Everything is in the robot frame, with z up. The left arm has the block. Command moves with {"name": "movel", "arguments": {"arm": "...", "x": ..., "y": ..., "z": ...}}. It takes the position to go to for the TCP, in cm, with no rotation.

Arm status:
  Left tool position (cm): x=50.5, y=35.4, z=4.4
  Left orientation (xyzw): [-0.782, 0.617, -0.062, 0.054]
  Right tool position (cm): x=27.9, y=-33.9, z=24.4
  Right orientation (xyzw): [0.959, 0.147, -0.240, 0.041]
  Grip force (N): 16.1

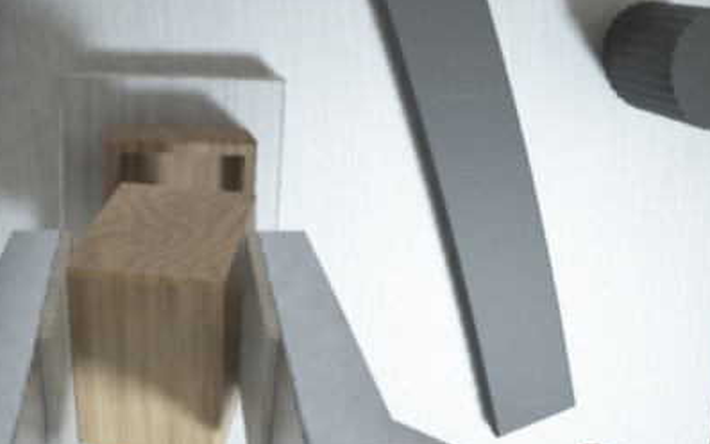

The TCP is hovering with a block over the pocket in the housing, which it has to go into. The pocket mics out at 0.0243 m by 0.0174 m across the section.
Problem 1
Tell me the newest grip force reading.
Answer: 16.1 N
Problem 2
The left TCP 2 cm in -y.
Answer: {"name": "movel", "arguments": {"arm": "left", "x": 50.5, "y": 33.4, "z": 4.4}}
